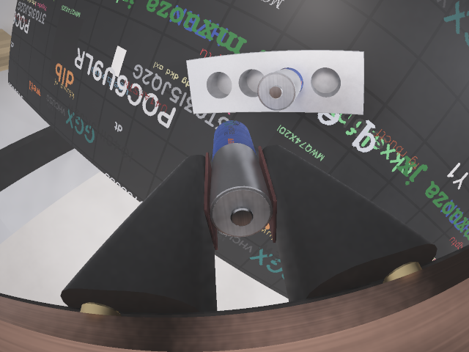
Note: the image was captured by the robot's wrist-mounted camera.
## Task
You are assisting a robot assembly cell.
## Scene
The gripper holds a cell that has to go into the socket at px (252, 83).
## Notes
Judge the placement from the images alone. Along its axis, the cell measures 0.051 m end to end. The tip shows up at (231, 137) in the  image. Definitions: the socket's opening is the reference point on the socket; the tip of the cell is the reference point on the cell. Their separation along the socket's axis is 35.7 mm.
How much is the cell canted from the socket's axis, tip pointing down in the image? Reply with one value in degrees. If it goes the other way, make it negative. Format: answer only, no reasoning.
-1

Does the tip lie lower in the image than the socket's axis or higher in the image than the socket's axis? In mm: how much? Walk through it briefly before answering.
Tip at (231, 137), socket at (252, 83)
Gap along the axis ≈ 35.7 mm
Pushed straight in, it lands at (254, 116)
Its miss has a component of 32.8 px down in the image
Scale that way ≈ 1.88 px/mm
Offset = 32.8 / 1.88 = 17.4 mm
Answer: 17.4 mm lower

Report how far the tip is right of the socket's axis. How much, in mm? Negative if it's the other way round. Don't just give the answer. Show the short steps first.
Tip at (231, 137), socket at (252, 83)
Gap along the axis ≈ 35.7 mm
Pushed straight in, it lands at (254, 116)
Its miss has a component of 2.8 px right
Scale that way ≈ 1.88 px/mm
Offset = 2.8 / 1.88 = 1.5 mm
Answer: 1.5

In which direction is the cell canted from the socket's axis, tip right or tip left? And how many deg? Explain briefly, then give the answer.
Tip at (231, 137)
50 mm back along its center line: (241, 214)
If it were straight, that would be at (161, 205)
The difference has a component of 75.5 px right
At about 4.05 px/mm, that's 75.5 / 4.05 = 18.6 mm
Its back end leans asin(18.6 / 50) = 22° that way, so its tip points left
Answer: 22° left

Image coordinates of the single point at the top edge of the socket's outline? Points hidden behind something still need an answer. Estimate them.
(252, 69)

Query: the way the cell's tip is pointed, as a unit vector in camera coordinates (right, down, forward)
[-0.06, -0.47, 0.88]

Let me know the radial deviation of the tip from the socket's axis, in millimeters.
17.5
